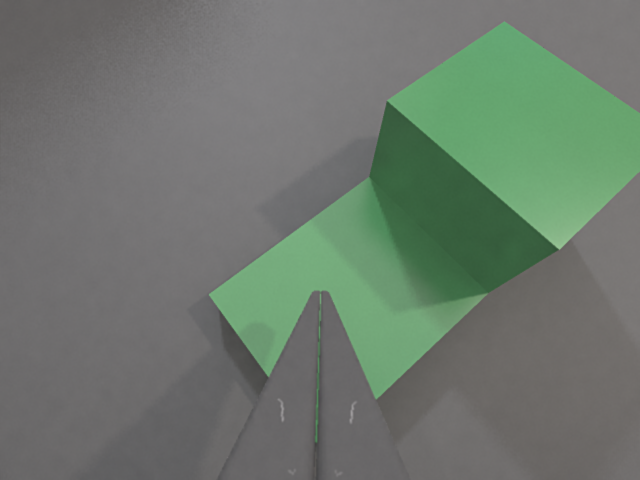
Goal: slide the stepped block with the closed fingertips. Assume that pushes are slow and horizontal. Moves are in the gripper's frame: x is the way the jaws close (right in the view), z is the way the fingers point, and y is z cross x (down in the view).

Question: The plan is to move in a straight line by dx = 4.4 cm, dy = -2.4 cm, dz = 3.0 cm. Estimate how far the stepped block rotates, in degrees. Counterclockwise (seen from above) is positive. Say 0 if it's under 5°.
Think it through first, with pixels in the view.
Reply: The push goes from [320, 299] to [477, 173].
In the view, it goes mostly right.
The center of mass is at [451, 203]. Projected to the push's height, it's at [465, 184].
The push's line passes through the center of mass.
Pushing right, through the center of mass, slides it with almost no turn.
Answer: 0
